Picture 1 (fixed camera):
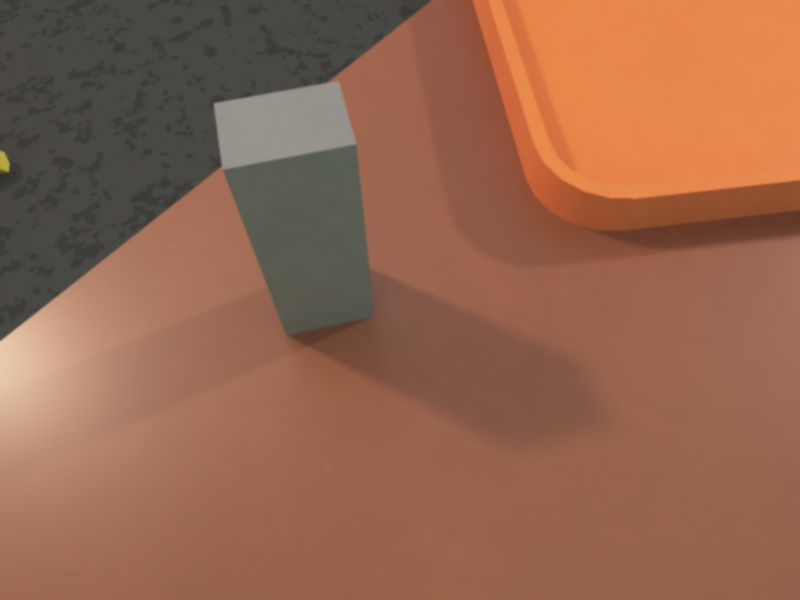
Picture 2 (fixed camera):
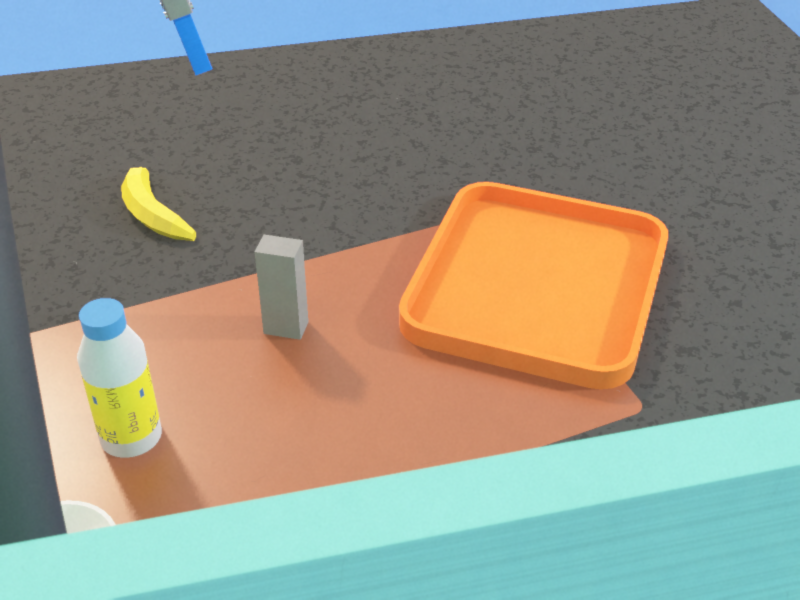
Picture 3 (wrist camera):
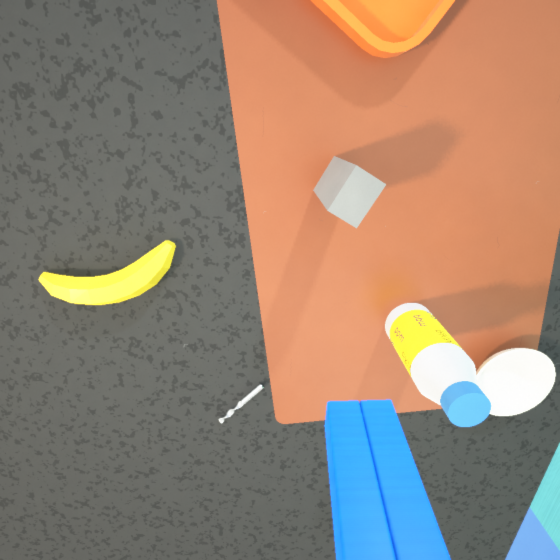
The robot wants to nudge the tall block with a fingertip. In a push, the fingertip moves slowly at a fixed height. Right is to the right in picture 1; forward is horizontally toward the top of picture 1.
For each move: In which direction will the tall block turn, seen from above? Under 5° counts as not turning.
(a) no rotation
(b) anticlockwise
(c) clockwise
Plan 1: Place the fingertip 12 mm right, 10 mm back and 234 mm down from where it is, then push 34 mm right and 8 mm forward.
b
